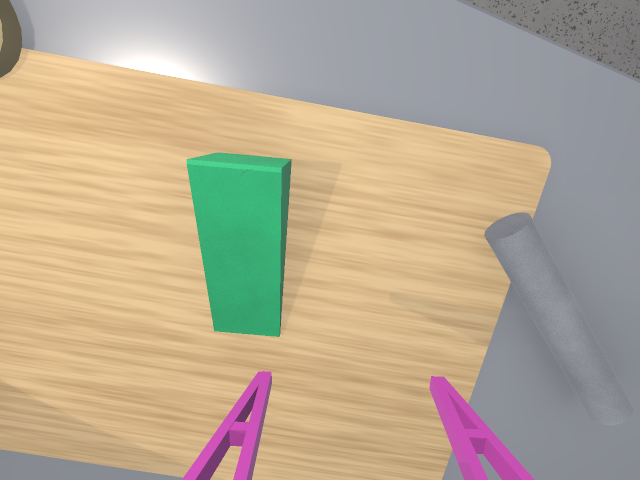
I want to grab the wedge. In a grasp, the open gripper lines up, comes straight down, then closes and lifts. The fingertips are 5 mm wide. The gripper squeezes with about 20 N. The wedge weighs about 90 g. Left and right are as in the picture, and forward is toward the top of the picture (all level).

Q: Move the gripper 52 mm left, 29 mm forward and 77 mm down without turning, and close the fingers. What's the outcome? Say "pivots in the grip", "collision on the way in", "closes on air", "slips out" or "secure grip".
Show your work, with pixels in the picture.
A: Open fingertips: (187, 230) and (290, 233)
Their height above the table: 19 mm
Way in: clear.
The fingers overlap it by 14 mm from their tips.
Width at the pads: 38 mm
Once gripped, the pads press on it head-on.
Weight: about 90 g
Center of mass: (246, 230), 1 mm horizontally from the middle of where it's gripped
The pads can hold that.
Answer: secure grip

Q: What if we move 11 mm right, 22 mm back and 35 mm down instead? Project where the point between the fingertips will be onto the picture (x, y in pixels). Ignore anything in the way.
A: (369, 373)

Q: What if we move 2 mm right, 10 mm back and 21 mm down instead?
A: (351, 367)

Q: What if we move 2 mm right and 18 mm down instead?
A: (352, 348)
